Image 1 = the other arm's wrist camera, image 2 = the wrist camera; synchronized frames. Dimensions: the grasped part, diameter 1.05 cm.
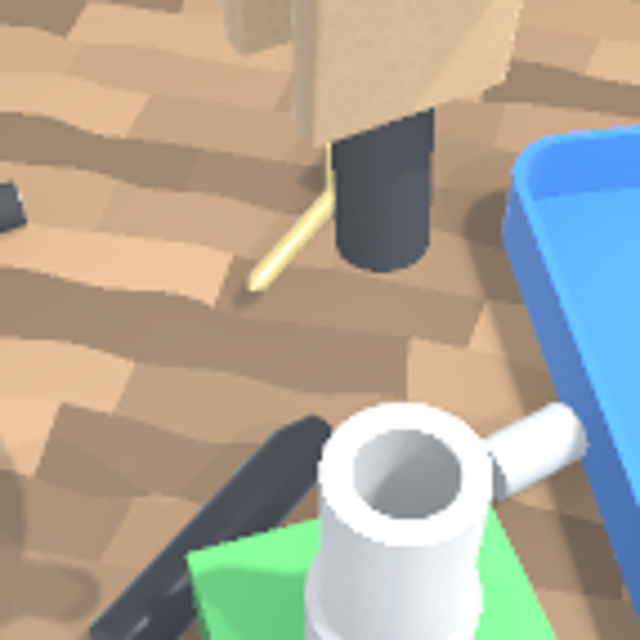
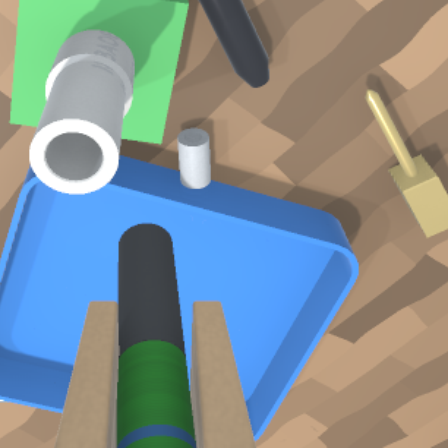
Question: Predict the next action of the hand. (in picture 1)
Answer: Swing the grasped part's tail end 2.9° to the right, pivoting on its tip. Move the grasped part 5.0 mm to the right and 16.5 mm nearer to the camera. Then push it straight in.
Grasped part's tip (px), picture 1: [382, 242]
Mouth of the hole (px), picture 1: [406, 471]
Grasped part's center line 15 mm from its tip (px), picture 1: [382, 131]
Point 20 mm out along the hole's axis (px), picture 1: [418, 361]
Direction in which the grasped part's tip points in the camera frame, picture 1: [0.05, 0.63, 0.78]
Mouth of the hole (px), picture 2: [74, 157]
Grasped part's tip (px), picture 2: [145, 243]
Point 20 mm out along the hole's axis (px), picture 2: [59, 221]
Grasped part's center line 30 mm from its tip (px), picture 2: [153, 402]
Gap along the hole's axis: 20.6 mm
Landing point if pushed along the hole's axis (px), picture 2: [147, 175]
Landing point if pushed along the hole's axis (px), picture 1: [374, 361]
